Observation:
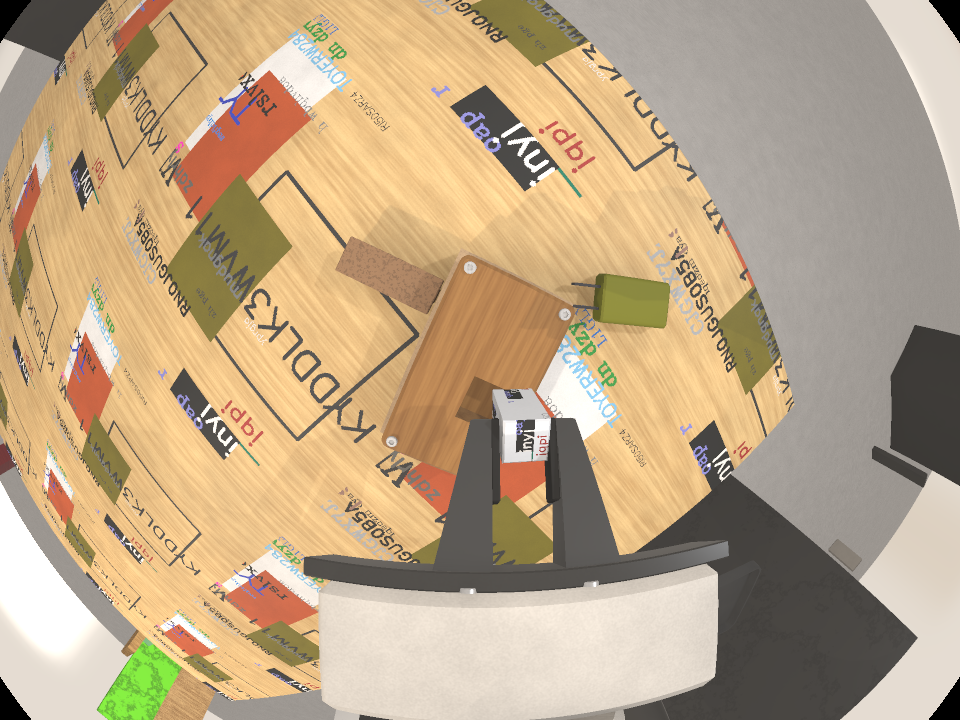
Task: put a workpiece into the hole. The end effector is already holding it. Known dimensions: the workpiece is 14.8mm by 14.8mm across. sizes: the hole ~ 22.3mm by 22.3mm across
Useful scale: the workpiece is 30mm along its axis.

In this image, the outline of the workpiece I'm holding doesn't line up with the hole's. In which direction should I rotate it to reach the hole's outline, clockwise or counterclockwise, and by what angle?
Clockwise, 26°.
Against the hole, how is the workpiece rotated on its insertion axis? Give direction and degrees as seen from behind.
Anticlockwise 26°
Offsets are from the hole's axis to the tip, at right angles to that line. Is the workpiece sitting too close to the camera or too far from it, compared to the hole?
Too close
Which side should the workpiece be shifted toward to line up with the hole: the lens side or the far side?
the far side
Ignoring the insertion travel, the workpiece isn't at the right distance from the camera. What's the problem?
It's too close to the camera.
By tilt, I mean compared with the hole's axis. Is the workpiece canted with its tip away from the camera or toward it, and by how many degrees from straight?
Tip toward the camera, 2°
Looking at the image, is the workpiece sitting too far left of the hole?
No
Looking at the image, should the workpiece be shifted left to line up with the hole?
Yes
